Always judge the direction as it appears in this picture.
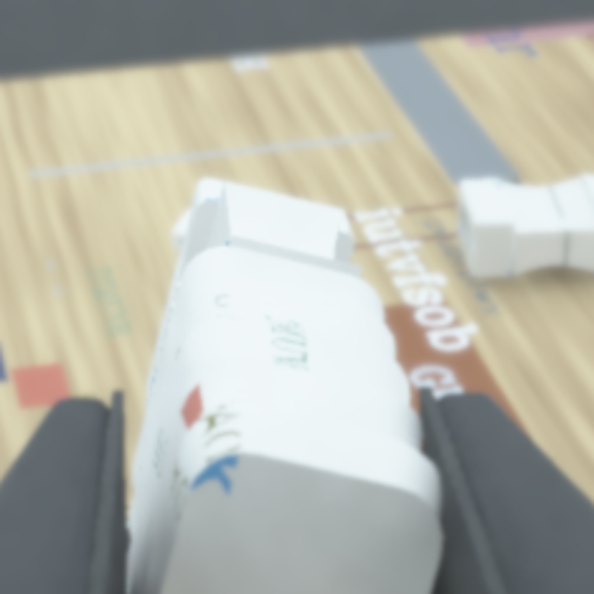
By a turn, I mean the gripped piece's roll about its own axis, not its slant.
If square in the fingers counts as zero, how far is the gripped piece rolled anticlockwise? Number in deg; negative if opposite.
-14.8
